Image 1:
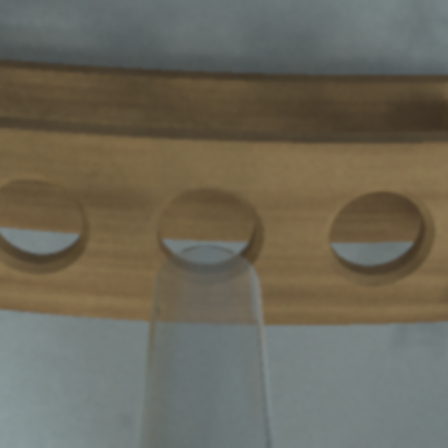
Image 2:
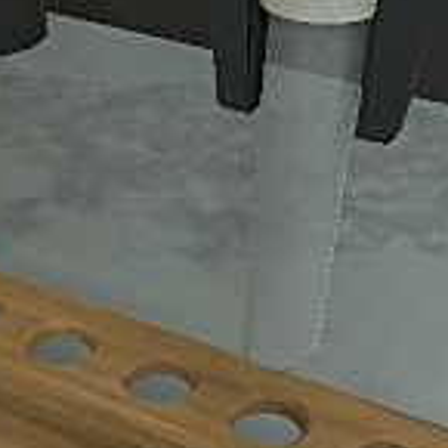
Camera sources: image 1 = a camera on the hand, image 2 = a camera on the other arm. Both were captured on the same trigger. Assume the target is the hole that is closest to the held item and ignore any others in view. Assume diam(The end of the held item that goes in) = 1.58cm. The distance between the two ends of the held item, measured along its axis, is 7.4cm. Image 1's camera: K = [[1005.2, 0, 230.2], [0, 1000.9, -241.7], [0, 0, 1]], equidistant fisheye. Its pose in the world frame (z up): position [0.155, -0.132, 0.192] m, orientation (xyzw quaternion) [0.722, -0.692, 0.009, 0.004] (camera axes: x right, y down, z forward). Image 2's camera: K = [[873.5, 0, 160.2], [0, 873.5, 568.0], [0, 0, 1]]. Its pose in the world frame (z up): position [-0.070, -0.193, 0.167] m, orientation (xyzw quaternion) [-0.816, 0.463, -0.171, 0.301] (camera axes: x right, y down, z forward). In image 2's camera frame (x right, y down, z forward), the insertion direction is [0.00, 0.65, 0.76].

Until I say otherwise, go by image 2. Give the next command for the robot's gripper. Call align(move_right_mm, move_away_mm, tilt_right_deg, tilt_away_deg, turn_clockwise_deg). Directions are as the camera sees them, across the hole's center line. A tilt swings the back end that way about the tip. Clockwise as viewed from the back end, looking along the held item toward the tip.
align(-0.3, -0.2, 0, 0, 0)
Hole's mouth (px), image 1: (205, 236)
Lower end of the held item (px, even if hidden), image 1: (206, 287)
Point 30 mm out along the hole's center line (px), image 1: (204, 329)
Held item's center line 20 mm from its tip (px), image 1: (206, 358)
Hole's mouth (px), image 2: (268, 418)
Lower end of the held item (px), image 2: (278, 351)
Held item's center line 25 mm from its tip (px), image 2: (292, 241)
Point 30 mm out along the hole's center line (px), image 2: (282, 302)
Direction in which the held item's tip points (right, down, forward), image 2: [0.00, 0.65, 0.76]
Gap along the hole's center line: 18.2 mm
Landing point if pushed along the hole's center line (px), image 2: (270, 417)
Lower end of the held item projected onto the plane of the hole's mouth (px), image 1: (207, 234)

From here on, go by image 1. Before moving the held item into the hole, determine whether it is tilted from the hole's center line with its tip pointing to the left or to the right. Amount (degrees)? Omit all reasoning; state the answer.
0°

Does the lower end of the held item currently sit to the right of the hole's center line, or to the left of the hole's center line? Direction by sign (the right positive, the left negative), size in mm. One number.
+0.2
